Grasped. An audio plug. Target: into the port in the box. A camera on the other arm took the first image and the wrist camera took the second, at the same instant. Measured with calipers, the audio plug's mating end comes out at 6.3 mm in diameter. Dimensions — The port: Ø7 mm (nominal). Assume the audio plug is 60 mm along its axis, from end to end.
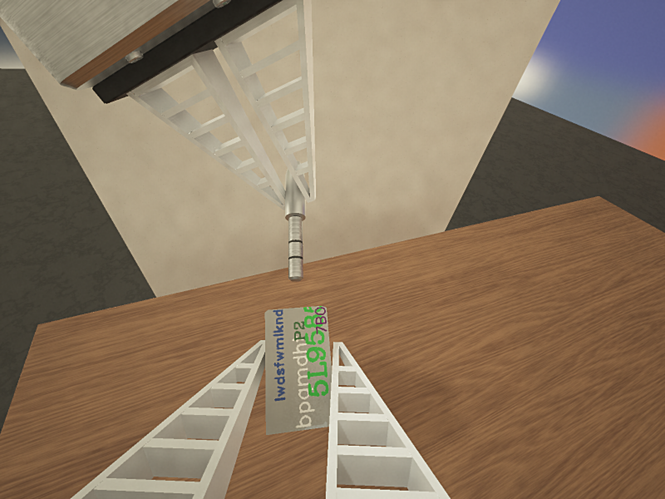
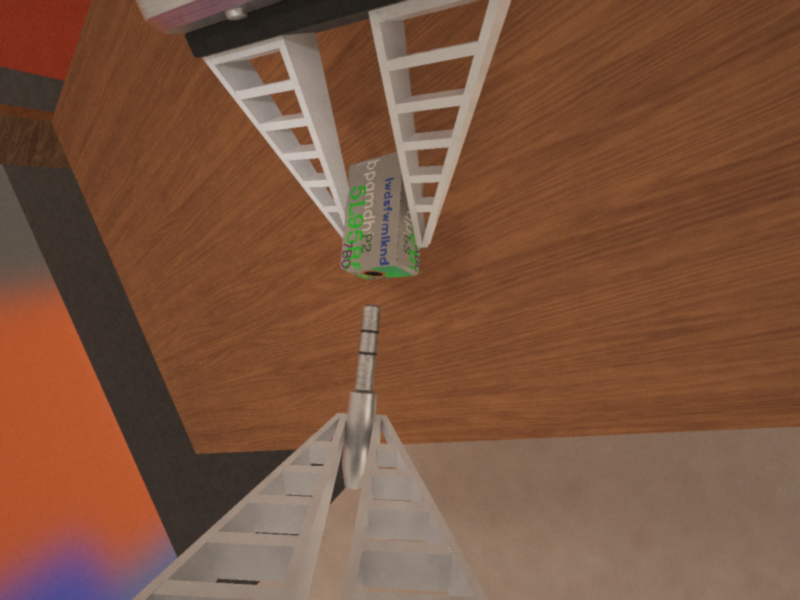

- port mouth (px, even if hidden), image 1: (303, 310)
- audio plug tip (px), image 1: (295, 280)
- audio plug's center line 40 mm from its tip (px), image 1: (295, 198)
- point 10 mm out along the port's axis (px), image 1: (301, 286)
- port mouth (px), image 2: (373, 273)
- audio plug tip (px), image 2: (372, 305)
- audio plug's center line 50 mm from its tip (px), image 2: (357, 453)
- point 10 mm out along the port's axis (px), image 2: (371, 300)
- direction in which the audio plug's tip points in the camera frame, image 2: [0.09, -0.98, 0.15]
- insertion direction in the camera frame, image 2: [0.06, -0.98, 0.17]
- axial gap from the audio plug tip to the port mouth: 12.4 mm
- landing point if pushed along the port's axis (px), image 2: (375, 271)
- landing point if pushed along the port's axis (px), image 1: (297, 309)
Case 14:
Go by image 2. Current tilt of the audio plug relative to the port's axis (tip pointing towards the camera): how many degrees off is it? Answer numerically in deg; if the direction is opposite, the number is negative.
+1
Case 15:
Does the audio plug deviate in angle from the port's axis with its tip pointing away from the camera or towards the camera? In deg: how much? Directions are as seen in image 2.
towards, 1°
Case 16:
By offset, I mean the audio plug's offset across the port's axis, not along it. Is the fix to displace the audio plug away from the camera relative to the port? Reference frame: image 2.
Yes
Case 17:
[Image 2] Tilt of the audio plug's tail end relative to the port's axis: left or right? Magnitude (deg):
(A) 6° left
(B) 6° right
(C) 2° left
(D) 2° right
C
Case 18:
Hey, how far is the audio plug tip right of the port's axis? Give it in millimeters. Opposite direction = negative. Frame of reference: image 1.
-2.3
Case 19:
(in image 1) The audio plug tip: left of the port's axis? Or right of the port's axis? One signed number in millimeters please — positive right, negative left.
-2.3
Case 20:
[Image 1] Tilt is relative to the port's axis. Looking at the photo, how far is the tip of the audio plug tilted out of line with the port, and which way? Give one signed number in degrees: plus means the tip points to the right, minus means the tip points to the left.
-2°
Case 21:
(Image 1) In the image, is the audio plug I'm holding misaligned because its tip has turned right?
No
